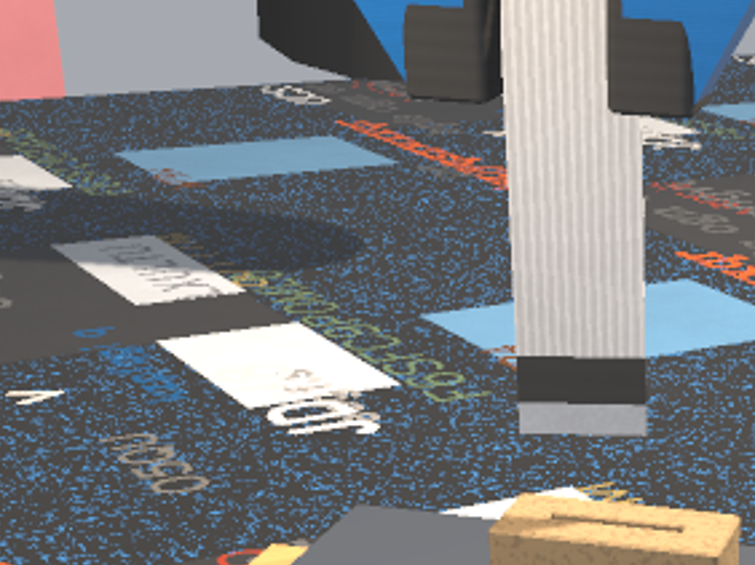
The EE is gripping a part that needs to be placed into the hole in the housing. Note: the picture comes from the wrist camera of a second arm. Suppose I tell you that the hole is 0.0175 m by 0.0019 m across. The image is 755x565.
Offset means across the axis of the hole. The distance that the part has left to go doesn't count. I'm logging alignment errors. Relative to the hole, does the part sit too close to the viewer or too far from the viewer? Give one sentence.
It sits too far from the viewer.
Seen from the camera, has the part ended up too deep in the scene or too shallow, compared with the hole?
Too deep
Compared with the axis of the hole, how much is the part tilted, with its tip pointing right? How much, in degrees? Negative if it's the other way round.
1
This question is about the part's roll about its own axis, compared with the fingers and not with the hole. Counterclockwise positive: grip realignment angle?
-11°
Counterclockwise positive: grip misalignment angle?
+11°
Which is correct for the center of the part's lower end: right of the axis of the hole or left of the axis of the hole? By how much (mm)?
left, 4.1 mm
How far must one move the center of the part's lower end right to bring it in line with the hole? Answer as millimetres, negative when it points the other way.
4.1
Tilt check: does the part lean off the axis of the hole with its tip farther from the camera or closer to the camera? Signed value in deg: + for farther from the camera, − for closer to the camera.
0
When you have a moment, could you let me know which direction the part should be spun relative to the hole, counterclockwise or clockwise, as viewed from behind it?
Clockwise
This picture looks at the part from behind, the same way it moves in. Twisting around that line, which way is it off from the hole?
Counterclockwise.
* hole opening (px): (616, 521)
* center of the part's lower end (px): (583, 433)
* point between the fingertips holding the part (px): (558, 101)
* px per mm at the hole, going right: 7.9
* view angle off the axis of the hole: 69°
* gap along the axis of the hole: 10.3 mm
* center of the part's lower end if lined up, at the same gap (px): (616, 444)
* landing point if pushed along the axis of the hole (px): (583, 510)
